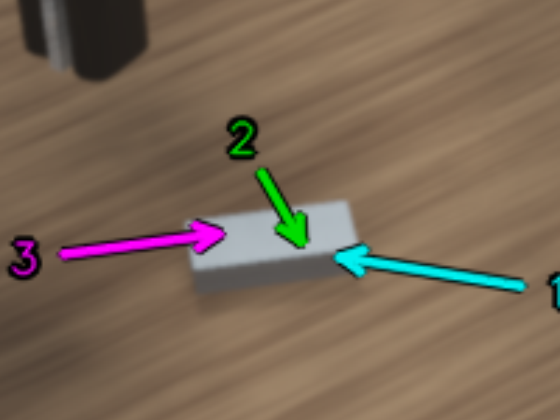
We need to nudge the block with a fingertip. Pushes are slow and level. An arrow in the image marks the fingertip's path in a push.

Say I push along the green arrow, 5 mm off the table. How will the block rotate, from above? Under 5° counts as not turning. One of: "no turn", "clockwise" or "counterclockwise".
clockwise
